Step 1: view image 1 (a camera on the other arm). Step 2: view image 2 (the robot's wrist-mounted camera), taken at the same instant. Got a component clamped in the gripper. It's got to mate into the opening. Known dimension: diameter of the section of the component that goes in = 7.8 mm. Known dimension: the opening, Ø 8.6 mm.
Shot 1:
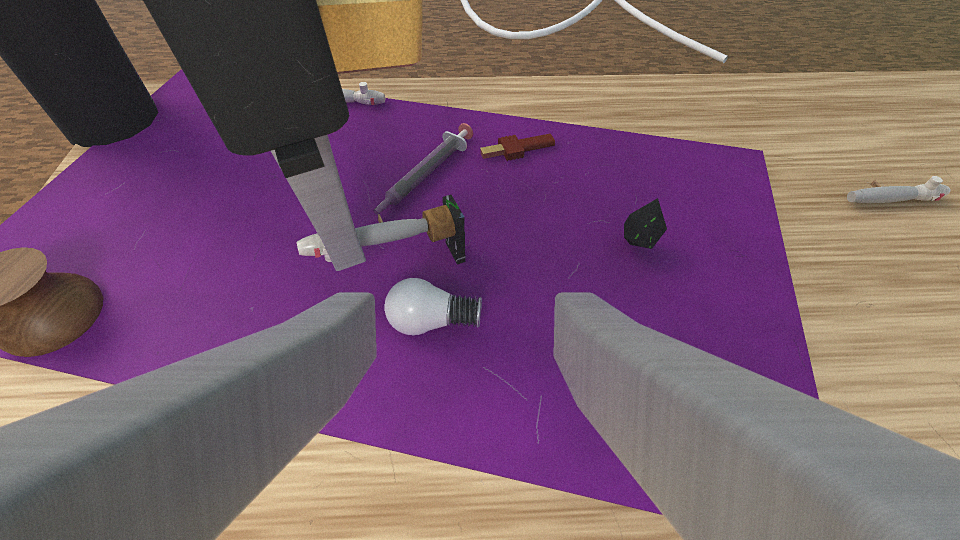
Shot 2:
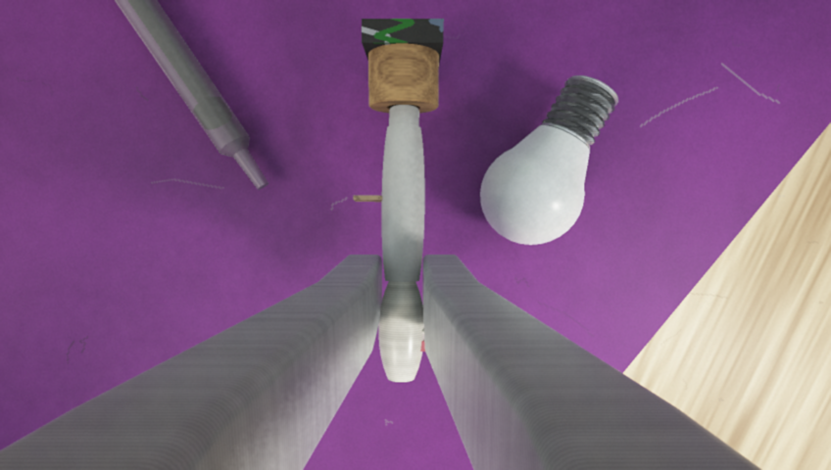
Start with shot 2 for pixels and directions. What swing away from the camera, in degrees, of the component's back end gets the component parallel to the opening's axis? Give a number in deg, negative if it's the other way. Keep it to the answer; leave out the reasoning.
+8.7

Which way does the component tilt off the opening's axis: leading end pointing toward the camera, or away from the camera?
away

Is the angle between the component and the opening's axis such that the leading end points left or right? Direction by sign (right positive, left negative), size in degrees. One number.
+0.7

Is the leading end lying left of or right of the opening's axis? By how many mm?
0 mm

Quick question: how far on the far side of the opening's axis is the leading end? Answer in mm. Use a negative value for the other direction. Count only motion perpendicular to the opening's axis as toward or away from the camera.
-2

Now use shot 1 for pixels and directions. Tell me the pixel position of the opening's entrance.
(427, 226)

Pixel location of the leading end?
(425, 224)

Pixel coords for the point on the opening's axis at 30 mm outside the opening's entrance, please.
(376, 242)

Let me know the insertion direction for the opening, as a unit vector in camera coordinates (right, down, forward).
[0.91, -0.31, 0.26]

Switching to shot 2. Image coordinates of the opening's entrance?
(403, 107)

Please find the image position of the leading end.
(404, 109)

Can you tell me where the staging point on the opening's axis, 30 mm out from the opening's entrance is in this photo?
(403, 219)

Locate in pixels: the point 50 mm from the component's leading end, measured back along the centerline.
(402, 301)

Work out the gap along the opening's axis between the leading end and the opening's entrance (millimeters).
1 mm

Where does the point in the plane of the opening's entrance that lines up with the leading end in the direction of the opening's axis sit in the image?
(404, 105)

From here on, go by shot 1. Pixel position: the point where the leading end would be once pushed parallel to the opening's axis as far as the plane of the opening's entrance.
(427, 224)

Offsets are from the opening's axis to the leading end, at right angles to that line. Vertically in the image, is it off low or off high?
High

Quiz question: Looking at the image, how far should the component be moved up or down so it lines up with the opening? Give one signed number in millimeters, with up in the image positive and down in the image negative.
-1 mm

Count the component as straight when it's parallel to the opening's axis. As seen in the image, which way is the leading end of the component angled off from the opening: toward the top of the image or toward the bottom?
bottom

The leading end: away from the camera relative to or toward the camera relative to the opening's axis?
toward
